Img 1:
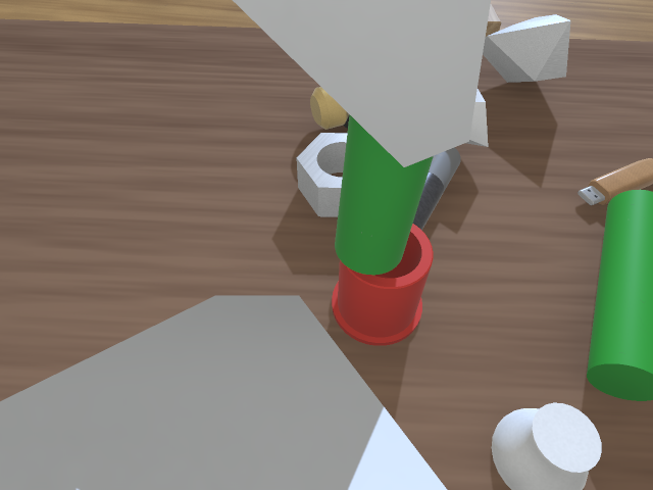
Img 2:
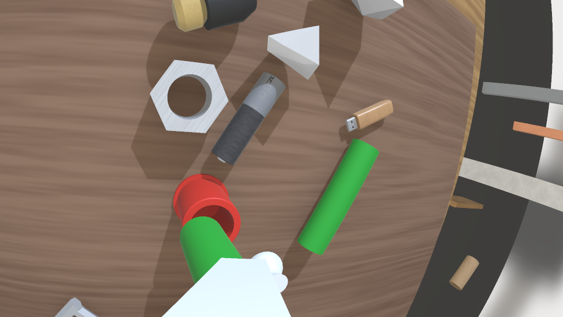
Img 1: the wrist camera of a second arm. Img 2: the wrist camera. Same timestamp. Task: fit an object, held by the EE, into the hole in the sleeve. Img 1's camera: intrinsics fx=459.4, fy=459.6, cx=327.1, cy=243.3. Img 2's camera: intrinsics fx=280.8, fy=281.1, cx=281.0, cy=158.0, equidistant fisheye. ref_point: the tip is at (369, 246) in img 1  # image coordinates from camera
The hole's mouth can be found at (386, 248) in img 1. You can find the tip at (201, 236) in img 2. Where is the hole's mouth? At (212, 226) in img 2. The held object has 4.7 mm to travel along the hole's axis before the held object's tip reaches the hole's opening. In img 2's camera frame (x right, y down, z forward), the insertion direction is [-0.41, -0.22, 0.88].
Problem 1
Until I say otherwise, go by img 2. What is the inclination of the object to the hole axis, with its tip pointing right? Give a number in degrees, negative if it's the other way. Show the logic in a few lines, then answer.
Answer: Tip at (201, 236)
20 mm back along its center line: (213, 260)
If it were straight, that would be at (210, 261)
The difference has a component of 2.8 px right
At about 2.59 px/mm, that's 2.8 / 2.59 = 1.1 mm
Its rear end leans asin(1.1 / 20) = 3° that way, so its tip points left
Final answer: -3
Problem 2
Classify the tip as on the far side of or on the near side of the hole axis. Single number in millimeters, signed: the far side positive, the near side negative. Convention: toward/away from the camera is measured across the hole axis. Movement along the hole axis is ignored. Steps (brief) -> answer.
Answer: Img 2: tip at (201, 236), hole at (212, 226)
Img 1: tip at (369, 246), hole at (386, 248)
Let g be the gap along the axis, d the offset away from img 2's camera, and s the offset to the right in img 2
s ≈ -6.4 mm
In img 2 it looks 2.4 mm out along the axis: 0.48 g + 0.88 d + 0.05 s = 2.4
In img 1 it looks -0.2 mm out along the axis: 0.61 g - 0.66 d + 0.44 s = -0.2
Solving: g = 4.8 mm, d = 0.5 mm
Final answer: +0.5
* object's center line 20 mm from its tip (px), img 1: (379, 196)
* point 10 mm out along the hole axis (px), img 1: (390, 227)
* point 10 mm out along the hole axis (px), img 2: (216, 236)
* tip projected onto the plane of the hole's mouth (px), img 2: (199, 232)
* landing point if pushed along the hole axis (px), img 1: (367, 256)
